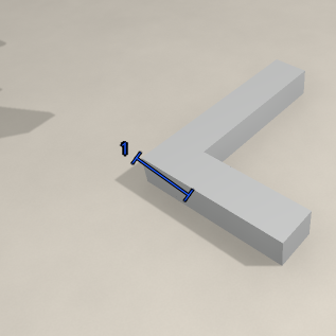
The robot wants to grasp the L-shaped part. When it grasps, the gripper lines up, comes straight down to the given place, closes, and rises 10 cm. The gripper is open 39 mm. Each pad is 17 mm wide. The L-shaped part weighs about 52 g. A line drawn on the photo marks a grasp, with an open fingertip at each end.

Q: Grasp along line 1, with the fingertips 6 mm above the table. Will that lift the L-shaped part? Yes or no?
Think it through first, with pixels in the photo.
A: Open fingertips: (136, 157) and (188, 195)
Way in: a finger hits the L-shaped part at (206, 176).
Answer: No
